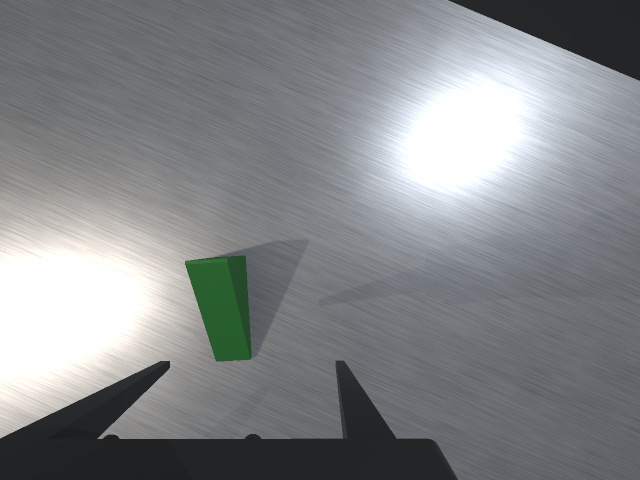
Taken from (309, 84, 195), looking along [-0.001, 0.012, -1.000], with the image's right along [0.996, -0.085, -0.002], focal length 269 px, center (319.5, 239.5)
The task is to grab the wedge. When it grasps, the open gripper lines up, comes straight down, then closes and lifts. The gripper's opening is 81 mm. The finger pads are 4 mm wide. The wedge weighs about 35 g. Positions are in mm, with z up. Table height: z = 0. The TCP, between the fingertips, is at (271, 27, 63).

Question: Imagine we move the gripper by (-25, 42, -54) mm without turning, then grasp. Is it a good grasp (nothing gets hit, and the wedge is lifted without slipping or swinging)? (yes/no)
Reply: yes

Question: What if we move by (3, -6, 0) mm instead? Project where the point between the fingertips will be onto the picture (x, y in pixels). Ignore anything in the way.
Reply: (260, 375)

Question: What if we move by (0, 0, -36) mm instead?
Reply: (267, 338)
